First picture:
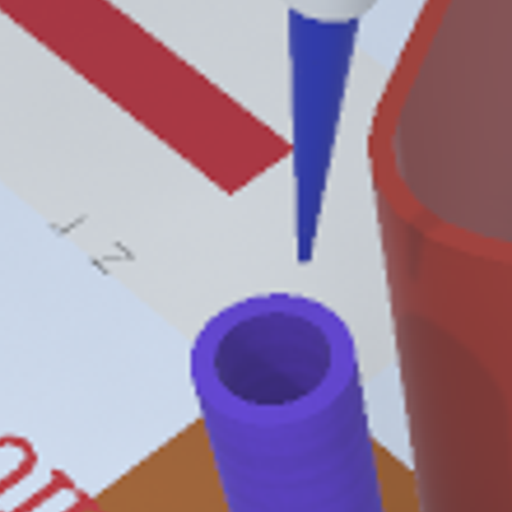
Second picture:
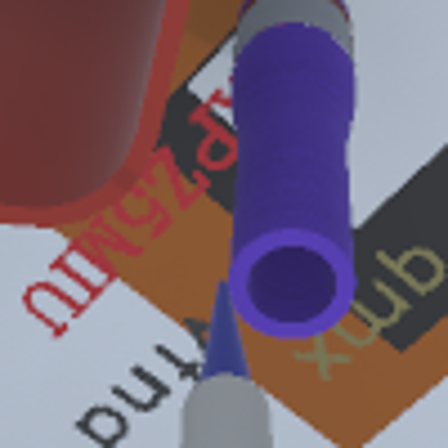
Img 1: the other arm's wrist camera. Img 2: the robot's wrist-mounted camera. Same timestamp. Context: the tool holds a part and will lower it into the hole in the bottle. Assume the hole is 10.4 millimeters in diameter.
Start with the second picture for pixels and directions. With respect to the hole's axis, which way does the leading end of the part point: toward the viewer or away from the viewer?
Away

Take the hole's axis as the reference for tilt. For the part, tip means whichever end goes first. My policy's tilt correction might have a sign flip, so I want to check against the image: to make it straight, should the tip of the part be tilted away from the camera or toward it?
The tip should be tilted toward the camera.

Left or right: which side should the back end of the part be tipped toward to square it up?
Left

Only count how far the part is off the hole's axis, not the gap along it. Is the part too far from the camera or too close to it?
Too close to the camera, by 2.3 mm.
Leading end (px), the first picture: [304, 258]
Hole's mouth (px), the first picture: [273, 358]
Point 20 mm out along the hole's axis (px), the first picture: [239, 208]
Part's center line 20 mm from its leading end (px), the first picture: [315, 112]
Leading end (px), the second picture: [222, 285]
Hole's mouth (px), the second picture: [291, 285]
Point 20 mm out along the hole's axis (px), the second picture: [291, 380]
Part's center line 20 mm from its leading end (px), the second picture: [224, 352]
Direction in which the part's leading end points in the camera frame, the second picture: [0.00, -0.42, 0.91]
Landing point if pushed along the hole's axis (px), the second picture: [224, 265]
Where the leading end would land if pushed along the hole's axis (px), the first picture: [310, 291]
